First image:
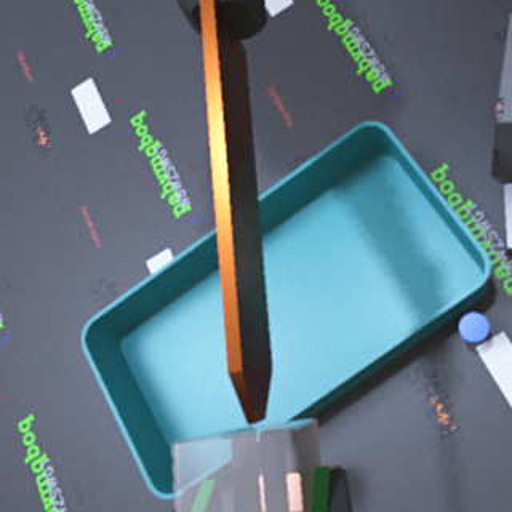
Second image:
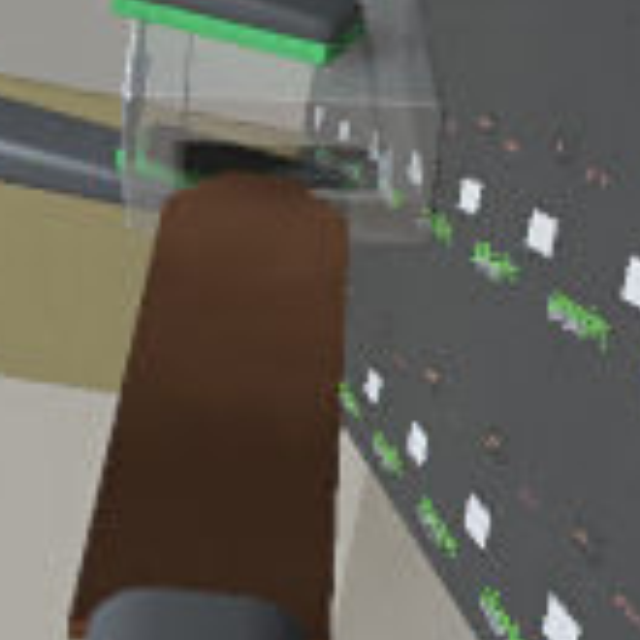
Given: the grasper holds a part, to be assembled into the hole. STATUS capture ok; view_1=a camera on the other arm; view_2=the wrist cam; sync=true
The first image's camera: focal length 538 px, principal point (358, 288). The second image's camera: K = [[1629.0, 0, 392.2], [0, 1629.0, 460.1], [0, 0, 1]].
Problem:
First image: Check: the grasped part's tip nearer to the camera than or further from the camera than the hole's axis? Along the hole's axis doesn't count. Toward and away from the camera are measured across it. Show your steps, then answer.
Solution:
The first image: leading end at (256, 422), hole at (257, 427)
The second image: leading end at (261, 179), hole at (282, 171)
Let g be the gap along the axis, d the offset away from the first image's camera, and s the offset to the right in the first image
s ≈ 0.0 mm
In the first image it looks 0.9 mm out along the axis: 1.0 g + 0.03 d = 0.9
In the second image it looks -2.2 mm across the axis (right is positive): 0.99 d + 0.15 s = -2.2
Solving: g = 1.0 mm, d = -2.2 mm
Answer: Nearer

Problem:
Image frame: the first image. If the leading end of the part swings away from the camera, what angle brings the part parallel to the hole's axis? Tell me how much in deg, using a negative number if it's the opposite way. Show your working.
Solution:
Leading end at (256, 422)
50 mm back along its center line: (232, 118)
If it were straight, that would be at (234, 127)
The difference has a component of 10.1 px nearer to the camera
At about 3.01 px/mm, that's 10.1 / 3.01 = 3.4 mm
Its back end leans asin(3.4 / 50) = 4° that way, so its leading end points further from the camera
Answer: -4

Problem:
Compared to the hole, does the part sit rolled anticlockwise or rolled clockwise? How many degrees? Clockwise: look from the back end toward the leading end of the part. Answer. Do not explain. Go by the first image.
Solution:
4° clockwise

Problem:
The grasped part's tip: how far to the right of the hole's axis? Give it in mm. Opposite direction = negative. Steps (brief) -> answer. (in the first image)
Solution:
Leading end at (256, 422), hole at (257, 427)
Gap along the axis ≈ 0.9 mm
Pushed straight in, it lands at (257, 428)
Its miss has a component of 0.3 px to the right
Scale that way ≈ 6.52 px/mm
Offset = 0.3 / 6.52 = 0.0 mm
Answer: 0.0

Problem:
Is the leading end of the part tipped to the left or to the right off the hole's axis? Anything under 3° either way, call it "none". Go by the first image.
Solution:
none
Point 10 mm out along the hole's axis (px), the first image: (252, 364)
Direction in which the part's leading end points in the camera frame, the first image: [0.11, 0.99, -0.13]
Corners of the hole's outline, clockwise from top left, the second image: (180, 146), (385, 154), (382, 195), (180, 188)
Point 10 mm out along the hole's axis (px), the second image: (284, 219)
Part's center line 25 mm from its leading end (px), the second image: (244, 311)
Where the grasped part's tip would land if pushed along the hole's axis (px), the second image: (261, 174)

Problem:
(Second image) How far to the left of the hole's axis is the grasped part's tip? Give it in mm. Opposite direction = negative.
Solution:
2.2

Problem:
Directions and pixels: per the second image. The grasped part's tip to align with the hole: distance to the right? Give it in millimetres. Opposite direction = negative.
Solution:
2.2
